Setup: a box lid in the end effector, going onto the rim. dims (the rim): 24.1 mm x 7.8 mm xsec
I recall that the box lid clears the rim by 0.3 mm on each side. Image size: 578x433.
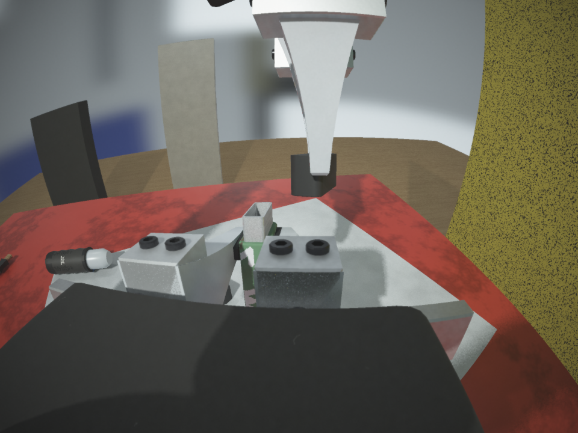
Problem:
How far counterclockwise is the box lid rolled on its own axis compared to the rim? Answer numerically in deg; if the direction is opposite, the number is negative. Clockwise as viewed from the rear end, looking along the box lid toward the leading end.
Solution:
-18
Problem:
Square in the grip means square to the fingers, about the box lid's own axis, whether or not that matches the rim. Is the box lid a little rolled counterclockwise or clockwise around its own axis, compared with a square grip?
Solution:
clockwise
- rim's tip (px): (258, 208)
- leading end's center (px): (315, 190)
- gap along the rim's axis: 7.3 mm
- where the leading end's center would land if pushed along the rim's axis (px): (315, 208)
